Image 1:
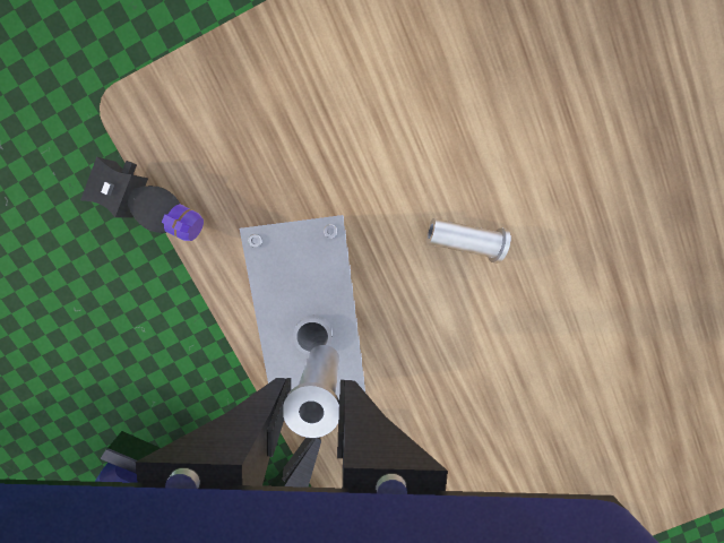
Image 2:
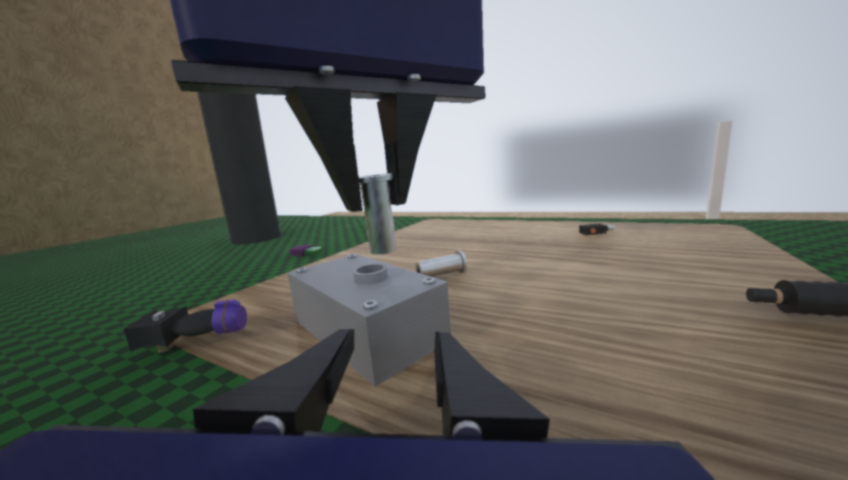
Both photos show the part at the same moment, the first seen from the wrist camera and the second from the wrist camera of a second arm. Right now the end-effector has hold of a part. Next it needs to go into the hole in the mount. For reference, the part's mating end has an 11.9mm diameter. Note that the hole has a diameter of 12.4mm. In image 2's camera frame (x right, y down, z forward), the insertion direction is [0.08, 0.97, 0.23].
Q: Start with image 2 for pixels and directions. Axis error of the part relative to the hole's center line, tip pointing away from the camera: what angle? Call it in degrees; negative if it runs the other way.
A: 2
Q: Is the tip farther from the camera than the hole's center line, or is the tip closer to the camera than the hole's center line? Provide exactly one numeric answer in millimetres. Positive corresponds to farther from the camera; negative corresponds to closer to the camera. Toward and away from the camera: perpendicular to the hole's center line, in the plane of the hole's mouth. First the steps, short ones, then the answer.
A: Image 2: tip at (383,250), hole at (370,268)
Image 1: tip at (323,359), hole at (312,337)
Let g be the gap along the axis, d the offset away from image 2's camera, and s the offset to the right in image 2
s ≈ 7.0 mm
In image 2 it looks 7.3 mm out along the axis: 0.95 g + 0.3 d - 0.01 s = 7.3
In image 1 it looks 6.8 mm out along the axis: 0.36 g - 0.93 d + 0.12 s = 6.8
Solving: g = 8.7 mm, d = -3.0 mm
Answer: -3.0
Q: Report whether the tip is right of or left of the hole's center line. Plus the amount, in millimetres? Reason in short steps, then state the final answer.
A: Tip at (383,250), hole at (370,268)
Gap along the axis ≈ 8.7 mm
Pushed straight in, it lands at (385,268)
Its miss has a component of 15.5 px right
Scale that way ≈ 2.22 px/mm
Offset = 15.5 / 2.22 = 7.0 mm
Answer: right, 7.0 mm
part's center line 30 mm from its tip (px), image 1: (312,405)
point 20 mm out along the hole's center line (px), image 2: (364,226)
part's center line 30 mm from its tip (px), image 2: (374,182)
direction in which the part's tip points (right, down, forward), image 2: [0.09, 0.96, 0.27]
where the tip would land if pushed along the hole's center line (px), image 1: (325,350)
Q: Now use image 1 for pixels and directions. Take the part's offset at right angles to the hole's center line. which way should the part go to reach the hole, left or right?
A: left
